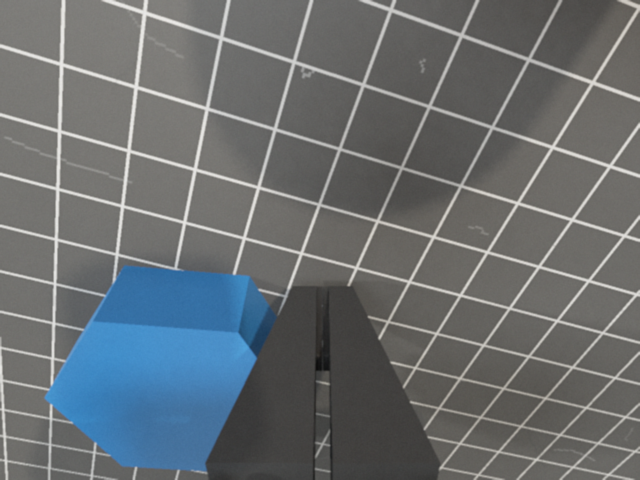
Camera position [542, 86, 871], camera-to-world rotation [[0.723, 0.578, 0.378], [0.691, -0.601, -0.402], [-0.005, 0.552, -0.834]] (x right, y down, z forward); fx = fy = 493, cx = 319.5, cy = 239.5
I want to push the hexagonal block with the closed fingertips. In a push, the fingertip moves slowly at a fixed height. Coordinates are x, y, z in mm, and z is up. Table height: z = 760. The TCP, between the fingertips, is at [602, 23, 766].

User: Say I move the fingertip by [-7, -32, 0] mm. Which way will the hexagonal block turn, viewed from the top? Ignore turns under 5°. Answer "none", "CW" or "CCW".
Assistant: none

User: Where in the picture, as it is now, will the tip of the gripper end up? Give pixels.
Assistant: [231, 340]

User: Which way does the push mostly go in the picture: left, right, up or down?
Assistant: left

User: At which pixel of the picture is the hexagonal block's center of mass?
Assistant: [183, 375]

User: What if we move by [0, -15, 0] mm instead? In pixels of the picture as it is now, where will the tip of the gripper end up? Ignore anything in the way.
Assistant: [285, 323]

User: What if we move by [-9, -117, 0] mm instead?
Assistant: [81, 459]

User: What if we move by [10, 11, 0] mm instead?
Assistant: [377, 291]

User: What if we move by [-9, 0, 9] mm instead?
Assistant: [296, 296]
